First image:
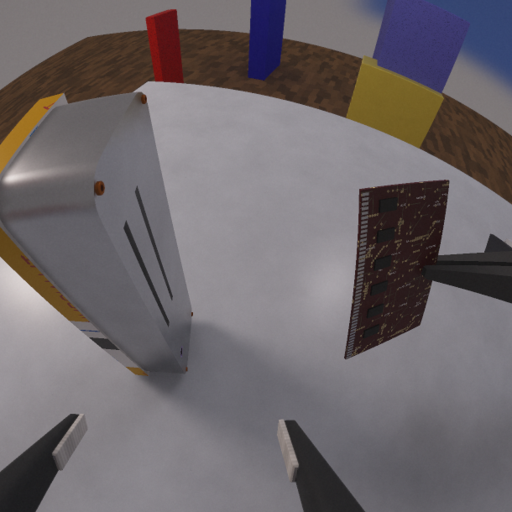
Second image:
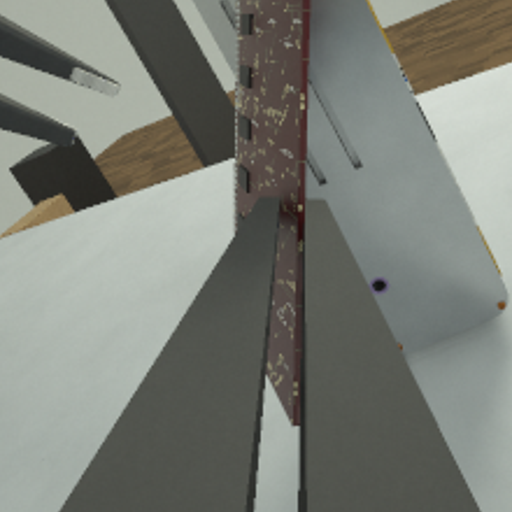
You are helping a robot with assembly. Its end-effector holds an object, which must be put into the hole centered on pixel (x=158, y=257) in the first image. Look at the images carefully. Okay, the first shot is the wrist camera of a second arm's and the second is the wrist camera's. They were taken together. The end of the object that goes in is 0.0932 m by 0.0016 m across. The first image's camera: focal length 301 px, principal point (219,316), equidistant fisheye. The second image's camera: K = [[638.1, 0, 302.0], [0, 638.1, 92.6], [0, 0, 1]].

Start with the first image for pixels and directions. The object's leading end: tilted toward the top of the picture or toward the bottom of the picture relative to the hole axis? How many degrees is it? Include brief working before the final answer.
Leading end at (354,289)
50 mm back along its center line: (423,265)
If it were straight, that would be at (436,296)
The difference has a component of 29.7 px toward the top of the picture
At about 1.9 px/mm, that's 29.7 / 1.9 = 15.6 mm
Its rear end leans asin(15.6 / 50) = 18° that way, so its leading end points toward the bottom of the picture
=> Down, 18 degrees
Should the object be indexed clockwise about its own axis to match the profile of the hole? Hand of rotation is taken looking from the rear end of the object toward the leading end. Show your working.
Across its leading end, its midline runs from (345,356) to (359,195)
Matched to the hole, that would run from (325,324) to (398,229)
So it's rolled about 30° clockwise
=> No
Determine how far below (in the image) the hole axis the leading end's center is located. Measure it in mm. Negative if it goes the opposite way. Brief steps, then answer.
Leading end at (354,289), hole at (158,257)
Gap along the axis ≈ 94.2 mm
Pushed straight in, it lands at (147,278)
Its miss has a component of 21.3 px toward the bottom of the picture
Scale that way ≈ 2.09 px/mm
Offset = 21.3 / 2.09 = 10.2 mm
=> 10.2
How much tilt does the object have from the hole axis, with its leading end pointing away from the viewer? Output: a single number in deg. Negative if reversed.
-12
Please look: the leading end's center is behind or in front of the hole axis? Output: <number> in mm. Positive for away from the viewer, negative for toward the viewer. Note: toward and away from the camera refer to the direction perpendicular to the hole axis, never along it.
-18.6
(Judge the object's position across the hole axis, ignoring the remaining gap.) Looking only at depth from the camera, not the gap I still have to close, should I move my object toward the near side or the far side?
Toward the far side.
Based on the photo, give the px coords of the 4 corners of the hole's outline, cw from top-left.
(137,185), (172,296), (172,301), (134,192)
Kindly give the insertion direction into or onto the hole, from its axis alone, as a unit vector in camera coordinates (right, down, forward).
[-1.00, -0.05, 0.04]
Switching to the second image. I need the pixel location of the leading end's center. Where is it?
(237,155)
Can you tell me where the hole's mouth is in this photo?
(311,77)
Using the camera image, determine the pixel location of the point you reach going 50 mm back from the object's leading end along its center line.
(284,197)
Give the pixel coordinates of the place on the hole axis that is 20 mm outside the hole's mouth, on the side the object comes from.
(311,90)
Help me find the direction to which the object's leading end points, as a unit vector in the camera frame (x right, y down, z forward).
[-0.31, -0.10, 0.95]
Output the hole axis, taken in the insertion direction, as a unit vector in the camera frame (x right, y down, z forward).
[0.03, -0.28, 0.96]
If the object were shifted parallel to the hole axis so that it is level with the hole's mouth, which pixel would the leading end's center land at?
(263,75)
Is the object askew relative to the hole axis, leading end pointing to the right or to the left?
Left
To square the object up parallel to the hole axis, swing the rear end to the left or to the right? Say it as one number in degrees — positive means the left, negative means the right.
20
